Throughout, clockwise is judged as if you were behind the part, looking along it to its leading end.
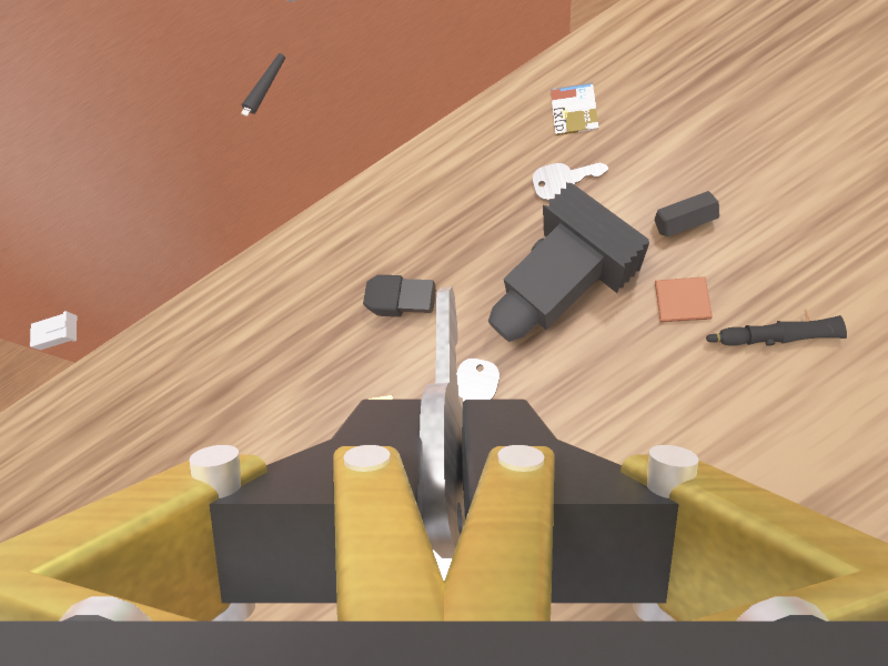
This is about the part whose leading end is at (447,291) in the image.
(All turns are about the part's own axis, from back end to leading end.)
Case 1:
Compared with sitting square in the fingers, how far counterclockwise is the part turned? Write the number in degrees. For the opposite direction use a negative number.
11
